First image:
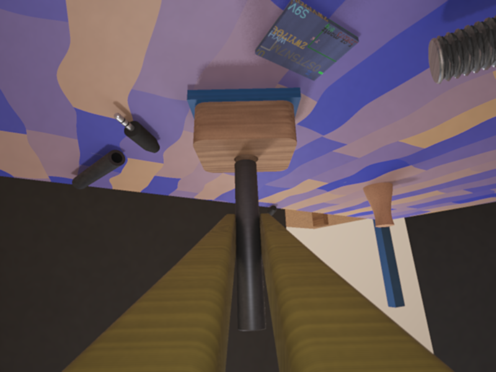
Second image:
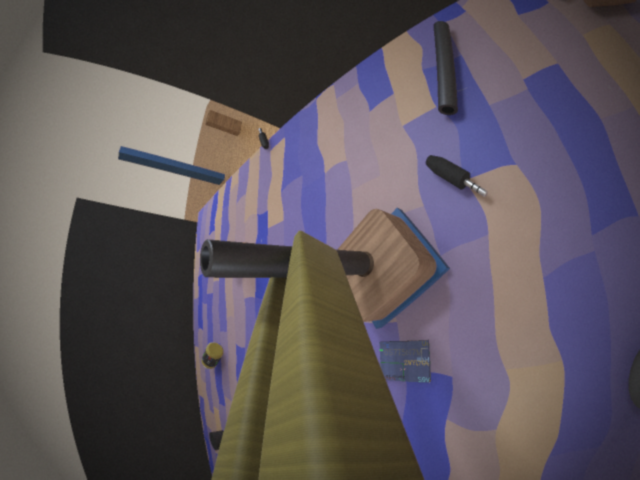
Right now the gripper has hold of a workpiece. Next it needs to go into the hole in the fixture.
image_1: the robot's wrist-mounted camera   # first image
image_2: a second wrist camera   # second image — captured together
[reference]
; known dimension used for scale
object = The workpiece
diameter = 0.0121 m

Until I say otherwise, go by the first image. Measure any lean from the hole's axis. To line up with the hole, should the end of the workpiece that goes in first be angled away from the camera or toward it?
toward
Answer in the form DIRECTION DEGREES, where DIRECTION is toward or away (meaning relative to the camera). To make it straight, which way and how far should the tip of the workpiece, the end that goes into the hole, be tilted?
toward 5
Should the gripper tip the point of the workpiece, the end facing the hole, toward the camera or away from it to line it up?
Toward the camera
